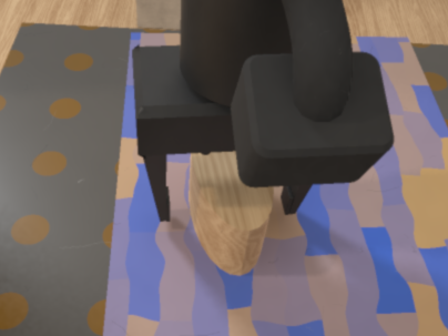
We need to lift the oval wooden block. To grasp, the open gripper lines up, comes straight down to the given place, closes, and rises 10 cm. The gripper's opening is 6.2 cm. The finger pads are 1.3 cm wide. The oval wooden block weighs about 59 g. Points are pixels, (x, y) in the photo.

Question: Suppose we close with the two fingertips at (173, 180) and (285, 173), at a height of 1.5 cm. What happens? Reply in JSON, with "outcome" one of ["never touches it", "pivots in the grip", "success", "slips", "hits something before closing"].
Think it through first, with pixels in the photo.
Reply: Way in: clear.
The fingers overlap it by 2.3 cm from their tips.
Width at the pads: 3.7 cm
Once gripped, the pads press on it head-on.
Weight: about 59 g
Center of mass: (227, 187), 1.1 cm horizontally from the middle of where it's gripped
The pads can hold that.
Answer: {"outcome": "success"}
